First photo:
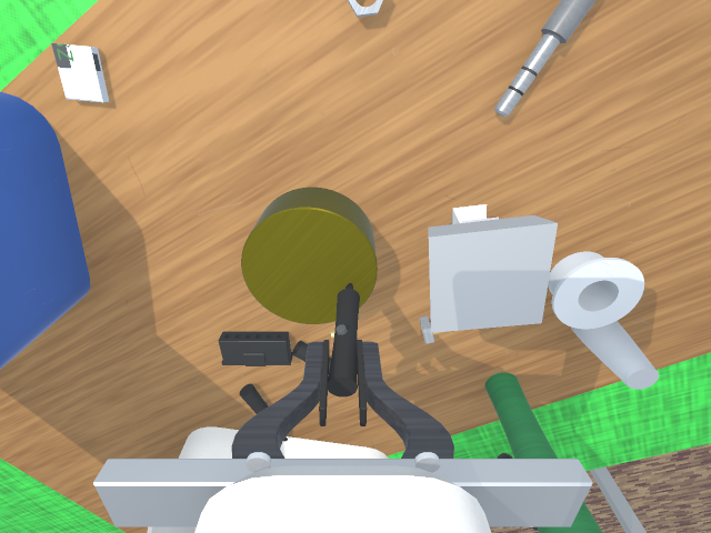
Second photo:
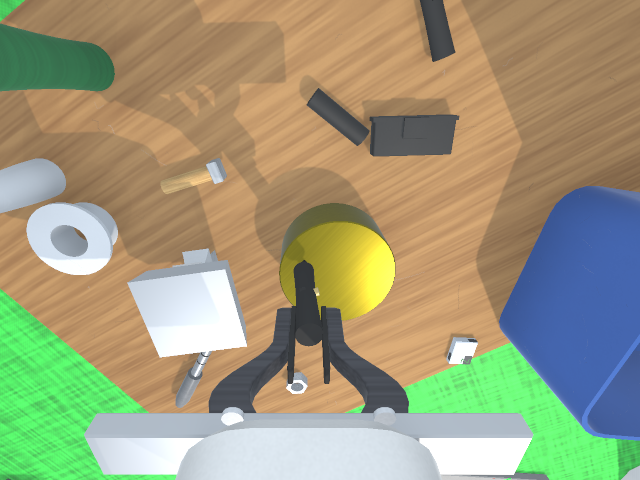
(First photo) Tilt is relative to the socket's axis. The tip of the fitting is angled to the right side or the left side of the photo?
It is angled to the right side.
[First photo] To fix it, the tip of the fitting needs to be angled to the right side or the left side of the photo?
It needs to be angled to the left side.
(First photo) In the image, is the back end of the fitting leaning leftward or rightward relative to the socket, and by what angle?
Leftward, 2°
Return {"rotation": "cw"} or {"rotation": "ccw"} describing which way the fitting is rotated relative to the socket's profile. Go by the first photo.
{"rotation": "cw"}
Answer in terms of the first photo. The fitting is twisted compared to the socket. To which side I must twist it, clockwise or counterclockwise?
Counterclockwise
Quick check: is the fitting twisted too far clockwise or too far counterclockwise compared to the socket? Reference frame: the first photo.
clockwise
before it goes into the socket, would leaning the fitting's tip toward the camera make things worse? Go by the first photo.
yes
